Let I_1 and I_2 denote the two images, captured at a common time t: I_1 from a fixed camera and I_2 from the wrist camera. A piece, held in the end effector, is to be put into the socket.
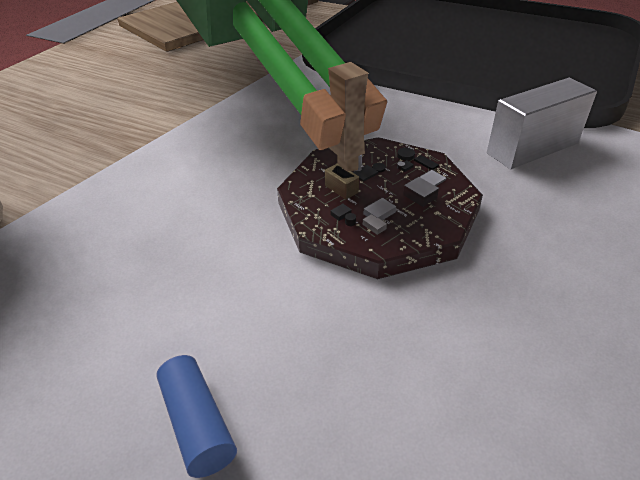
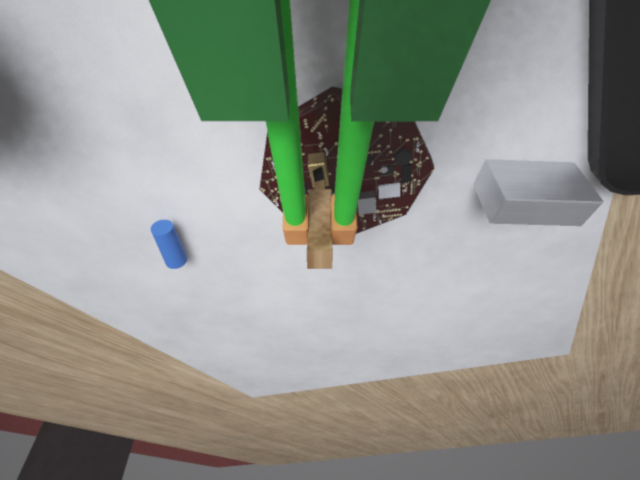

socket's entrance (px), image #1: [341, 172]
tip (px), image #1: [346, 165]
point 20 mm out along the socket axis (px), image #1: [342, 129]
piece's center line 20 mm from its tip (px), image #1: [347, 120]
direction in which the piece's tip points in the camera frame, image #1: [0.02, 0.74, 0.67]
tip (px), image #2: [319, 188]
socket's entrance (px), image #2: [318, 176]
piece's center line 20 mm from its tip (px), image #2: [319, 221]
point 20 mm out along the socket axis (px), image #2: [318, 208]
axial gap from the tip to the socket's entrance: 0.0048 m
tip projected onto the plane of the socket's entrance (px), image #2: [319, 181]
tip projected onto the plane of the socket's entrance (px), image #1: [346, 175]
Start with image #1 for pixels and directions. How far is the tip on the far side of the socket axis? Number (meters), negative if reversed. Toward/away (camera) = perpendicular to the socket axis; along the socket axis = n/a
-0.0020
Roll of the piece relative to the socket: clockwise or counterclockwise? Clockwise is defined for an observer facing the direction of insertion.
clockwise
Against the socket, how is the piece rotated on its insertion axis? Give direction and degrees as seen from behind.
Clockwise 9°
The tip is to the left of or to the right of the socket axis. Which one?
right
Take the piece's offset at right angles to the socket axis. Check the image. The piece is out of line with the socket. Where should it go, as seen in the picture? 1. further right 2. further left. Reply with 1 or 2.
2
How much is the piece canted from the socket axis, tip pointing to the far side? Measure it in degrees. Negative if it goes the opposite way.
0
